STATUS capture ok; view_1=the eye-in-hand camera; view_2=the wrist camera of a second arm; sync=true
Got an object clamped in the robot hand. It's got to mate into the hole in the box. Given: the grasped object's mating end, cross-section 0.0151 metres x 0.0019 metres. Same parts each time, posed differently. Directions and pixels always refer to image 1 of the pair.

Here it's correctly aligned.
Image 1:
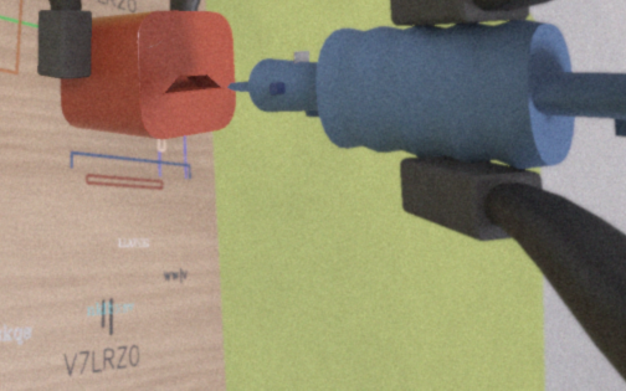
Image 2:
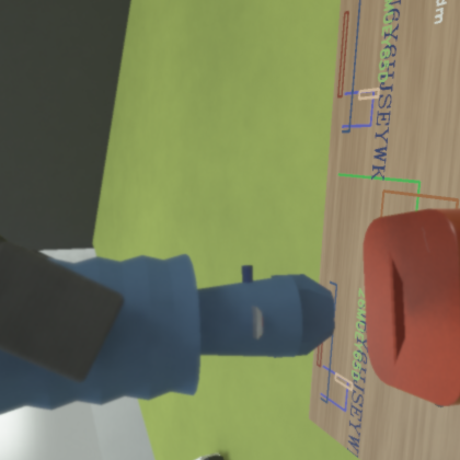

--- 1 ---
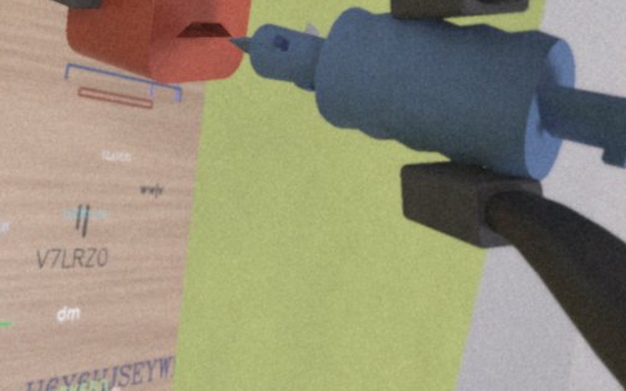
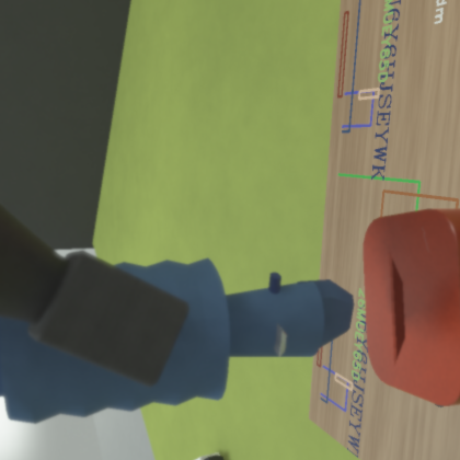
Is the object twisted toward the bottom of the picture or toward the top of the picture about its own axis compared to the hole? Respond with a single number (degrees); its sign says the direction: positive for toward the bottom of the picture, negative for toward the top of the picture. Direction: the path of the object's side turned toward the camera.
-24
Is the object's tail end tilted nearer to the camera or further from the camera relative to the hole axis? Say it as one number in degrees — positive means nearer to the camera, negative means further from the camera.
-1
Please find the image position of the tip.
[237, 44]
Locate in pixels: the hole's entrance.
[206, 30]
